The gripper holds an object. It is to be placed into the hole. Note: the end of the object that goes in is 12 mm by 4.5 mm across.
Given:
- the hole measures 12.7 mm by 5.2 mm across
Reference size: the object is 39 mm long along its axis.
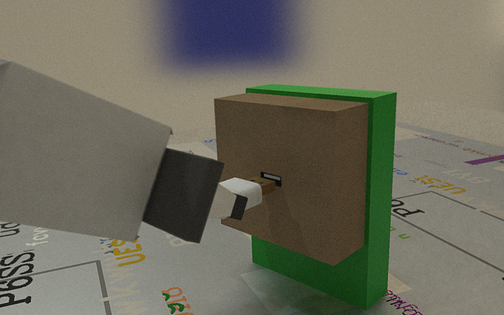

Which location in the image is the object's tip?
(265, 183)

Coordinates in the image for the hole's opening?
(270, 179)

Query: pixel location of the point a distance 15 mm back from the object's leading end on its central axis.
(242, 192)

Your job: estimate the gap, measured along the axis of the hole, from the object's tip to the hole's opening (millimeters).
2.7 mm

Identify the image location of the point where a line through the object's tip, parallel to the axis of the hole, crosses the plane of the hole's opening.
(269, 181)

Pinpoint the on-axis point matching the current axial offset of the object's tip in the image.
(266, 180)

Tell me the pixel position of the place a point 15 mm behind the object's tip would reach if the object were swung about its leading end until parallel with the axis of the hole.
(242, 192)

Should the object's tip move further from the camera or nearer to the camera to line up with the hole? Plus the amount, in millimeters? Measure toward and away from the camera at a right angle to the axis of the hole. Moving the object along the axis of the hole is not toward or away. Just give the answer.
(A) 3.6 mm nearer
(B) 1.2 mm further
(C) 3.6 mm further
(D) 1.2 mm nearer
D

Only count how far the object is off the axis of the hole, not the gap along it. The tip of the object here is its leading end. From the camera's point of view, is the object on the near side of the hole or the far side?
The far side.

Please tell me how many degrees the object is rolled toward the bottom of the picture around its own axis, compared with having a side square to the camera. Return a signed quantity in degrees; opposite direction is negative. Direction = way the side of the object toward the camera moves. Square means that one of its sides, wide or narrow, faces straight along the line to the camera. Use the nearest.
27

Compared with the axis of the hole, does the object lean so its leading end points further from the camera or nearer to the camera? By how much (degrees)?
0 degrees

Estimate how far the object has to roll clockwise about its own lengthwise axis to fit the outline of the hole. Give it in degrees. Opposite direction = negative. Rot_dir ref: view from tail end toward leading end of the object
0

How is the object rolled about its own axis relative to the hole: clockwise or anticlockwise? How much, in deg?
0 degrees

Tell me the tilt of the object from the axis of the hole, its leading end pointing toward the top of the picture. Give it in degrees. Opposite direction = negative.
0

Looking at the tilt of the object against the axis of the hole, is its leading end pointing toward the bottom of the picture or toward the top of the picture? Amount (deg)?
0 degrees
